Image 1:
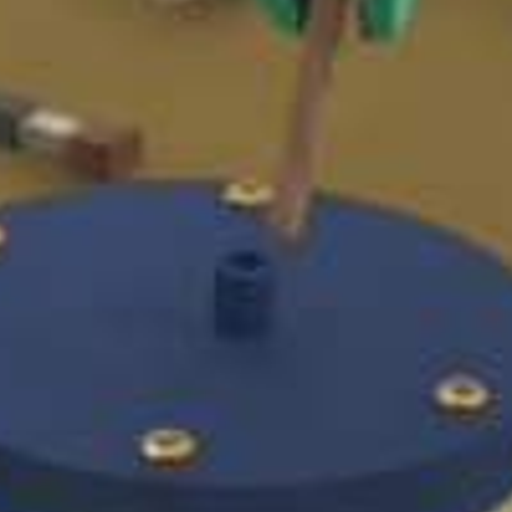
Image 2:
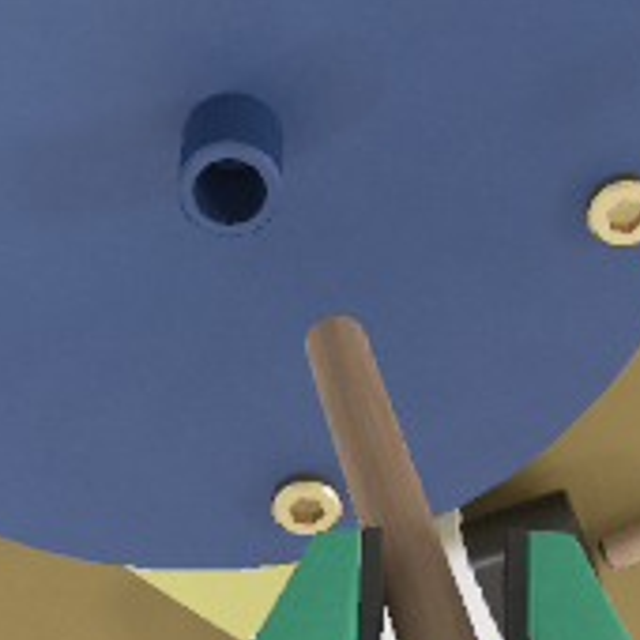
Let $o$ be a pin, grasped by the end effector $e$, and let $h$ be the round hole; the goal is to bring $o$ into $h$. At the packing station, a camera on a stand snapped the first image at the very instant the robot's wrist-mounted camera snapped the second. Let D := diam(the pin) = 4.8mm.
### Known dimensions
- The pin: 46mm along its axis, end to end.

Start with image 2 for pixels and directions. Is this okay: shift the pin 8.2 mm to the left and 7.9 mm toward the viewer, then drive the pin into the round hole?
No. Swing the pin's rear end 8 degrees to the left, pivoting on its tip. Then make that move, and guide it straight in.
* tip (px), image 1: x=281, y=232
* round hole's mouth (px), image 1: x=246, y=260
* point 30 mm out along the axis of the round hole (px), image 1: x=256, y=60
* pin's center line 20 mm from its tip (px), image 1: x=308, y=101
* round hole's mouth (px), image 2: x=229, y=192
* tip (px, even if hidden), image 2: x=333, y=336
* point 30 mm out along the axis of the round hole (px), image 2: x=218, y=398
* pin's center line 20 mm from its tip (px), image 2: x=384, y=488
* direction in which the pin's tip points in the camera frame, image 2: [-0.23, -0.38, 0.89]
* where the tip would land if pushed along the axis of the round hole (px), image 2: x=329, y=277
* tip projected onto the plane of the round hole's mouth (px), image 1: x=278, y=295
